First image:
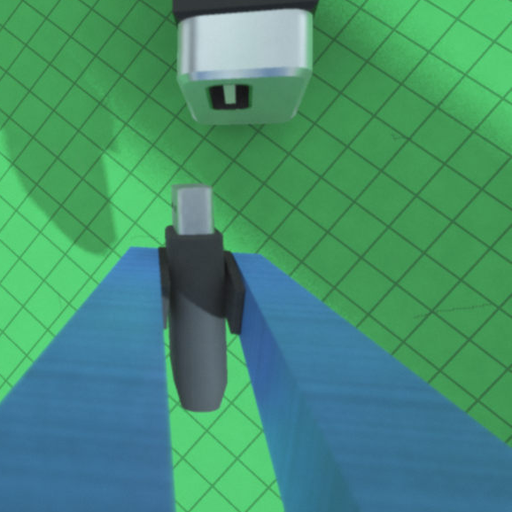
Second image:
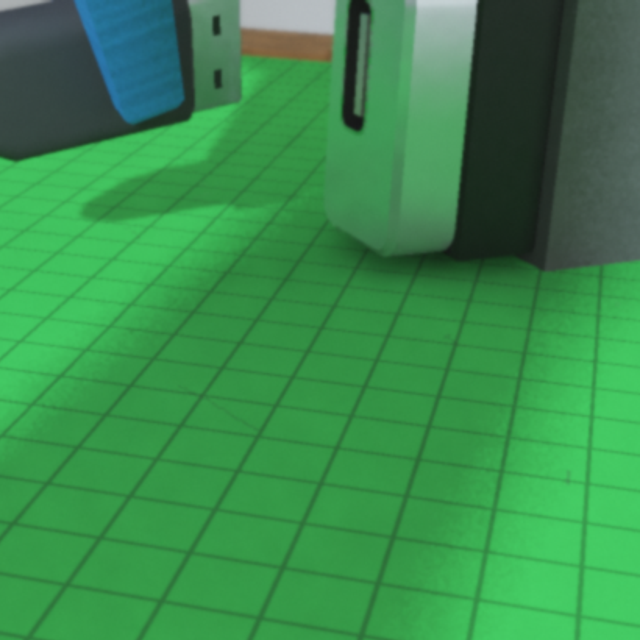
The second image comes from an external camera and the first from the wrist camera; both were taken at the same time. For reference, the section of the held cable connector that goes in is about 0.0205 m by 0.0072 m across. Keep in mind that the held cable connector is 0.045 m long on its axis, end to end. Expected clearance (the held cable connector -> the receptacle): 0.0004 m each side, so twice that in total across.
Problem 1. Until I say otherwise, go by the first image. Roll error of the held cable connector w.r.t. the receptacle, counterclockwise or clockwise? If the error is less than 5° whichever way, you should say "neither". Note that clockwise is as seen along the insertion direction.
Clockwise
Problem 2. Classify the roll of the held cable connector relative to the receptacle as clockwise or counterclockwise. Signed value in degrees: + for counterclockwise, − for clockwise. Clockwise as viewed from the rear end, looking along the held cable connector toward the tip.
-10
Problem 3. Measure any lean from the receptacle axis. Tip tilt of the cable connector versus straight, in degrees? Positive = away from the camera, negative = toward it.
-8°
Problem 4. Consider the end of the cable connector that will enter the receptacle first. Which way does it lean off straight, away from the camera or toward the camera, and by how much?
Toward the camera, 8°
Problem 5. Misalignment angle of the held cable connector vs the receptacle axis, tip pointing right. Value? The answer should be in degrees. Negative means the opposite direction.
-3
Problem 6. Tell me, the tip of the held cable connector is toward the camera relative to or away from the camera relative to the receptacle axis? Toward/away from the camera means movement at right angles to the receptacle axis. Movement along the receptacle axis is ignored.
Toward
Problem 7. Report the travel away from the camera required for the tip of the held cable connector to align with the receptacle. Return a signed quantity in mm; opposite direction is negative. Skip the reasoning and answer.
3.2
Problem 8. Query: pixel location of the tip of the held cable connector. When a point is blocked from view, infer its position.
[190, 185]
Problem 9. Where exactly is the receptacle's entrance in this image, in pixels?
[229, 98]
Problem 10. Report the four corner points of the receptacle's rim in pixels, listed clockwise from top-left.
[207, 85], [249, 83], [248, 108], [213, 109]
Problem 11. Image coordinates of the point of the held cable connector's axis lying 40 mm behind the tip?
[197, 371]
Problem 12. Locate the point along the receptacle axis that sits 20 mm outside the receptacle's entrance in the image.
[228, 191]
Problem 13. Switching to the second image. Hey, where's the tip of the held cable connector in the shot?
[231, 39]
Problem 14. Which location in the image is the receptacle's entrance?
[356, 65]
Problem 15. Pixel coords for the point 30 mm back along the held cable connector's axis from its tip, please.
[58, 77]
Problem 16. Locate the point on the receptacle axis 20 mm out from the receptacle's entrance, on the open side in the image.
[245, 71]
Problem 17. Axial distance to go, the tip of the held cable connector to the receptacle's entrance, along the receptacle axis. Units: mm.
19.1 mm
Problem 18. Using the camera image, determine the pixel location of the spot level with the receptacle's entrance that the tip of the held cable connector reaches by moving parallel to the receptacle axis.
[336, 35]
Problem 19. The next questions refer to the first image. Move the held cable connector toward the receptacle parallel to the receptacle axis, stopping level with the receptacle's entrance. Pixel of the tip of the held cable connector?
[192, 95]
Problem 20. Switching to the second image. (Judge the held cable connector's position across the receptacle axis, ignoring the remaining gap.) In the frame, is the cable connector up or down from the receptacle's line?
It's up from the line in the frame.
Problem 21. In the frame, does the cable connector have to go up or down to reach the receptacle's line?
It has to go down in the frame.
